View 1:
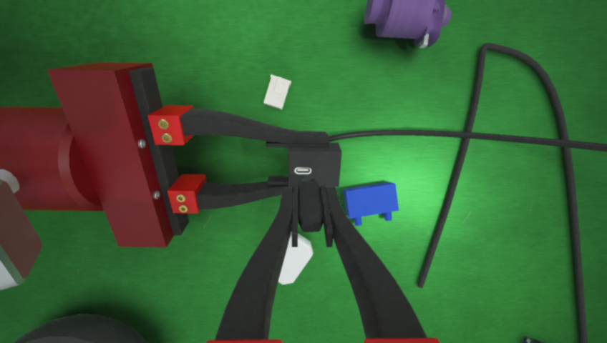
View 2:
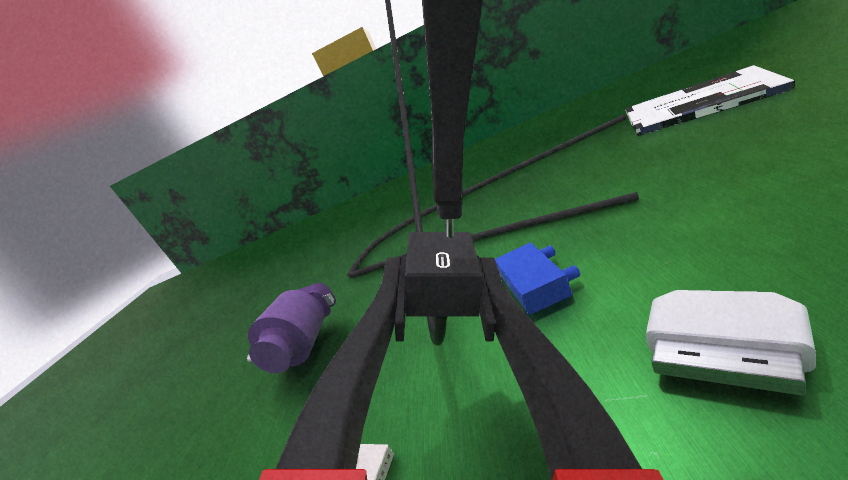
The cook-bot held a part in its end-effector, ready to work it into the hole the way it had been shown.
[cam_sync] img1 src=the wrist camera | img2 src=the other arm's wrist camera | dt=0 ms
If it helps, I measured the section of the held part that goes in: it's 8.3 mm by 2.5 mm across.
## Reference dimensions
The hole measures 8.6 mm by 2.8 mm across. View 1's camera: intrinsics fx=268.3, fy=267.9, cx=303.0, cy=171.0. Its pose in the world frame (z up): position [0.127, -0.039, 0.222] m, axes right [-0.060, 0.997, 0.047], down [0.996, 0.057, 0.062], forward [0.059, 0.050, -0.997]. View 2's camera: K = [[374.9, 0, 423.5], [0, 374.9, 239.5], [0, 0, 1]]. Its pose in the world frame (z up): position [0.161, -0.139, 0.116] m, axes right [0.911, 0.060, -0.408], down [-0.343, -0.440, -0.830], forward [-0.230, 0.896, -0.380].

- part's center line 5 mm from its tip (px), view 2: (449, 218)
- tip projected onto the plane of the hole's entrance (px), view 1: (307, 173)
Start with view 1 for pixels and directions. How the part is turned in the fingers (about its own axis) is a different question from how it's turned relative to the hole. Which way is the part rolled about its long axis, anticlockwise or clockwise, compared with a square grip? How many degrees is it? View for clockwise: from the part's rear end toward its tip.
anticlockwise, 3.5°
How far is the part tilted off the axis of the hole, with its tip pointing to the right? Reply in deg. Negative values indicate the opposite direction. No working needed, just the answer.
-0.2
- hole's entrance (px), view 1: (303, 170)
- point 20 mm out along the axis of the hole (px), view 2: (444, 202)
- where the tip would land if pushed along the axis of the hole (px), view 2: (448, 256)
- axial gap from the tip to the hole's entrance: 8.6 mm
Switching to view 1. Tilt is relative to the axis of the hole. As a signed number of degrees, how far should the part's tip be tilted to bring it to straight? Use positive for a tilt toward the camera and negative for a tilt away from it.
+2.0°
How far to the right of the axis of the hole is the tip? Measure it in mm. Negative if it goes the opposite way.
2.6
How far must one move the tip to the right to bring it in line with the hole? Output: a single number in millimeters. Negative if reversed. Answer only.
-2.6
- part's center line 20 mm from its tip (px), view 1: (309, 198)
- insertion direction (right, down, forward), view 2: [0.00, 0.90, 0.44]
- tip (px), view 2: (449, 232)
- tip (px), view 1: (307, 180)
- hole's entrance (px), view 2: (442, 259)
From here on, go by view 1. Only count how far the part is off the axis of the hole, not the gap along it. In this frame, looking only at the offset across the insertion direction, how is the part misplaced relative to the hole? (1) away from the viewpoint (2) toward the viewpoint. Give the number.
1
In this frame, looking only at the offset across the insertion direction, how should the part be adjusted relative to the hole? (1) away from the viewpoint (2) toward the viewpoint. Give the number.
2
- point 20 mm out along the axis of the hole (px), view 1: (303, 187)
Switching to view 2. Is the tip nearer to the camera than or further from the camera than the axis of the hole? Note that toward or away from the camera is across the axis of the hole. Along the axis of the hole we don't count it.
further
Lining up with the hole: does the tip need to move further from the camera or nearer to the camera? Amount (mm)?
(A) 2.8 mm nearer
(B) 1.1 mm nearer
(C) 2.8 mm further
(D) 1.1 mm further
A
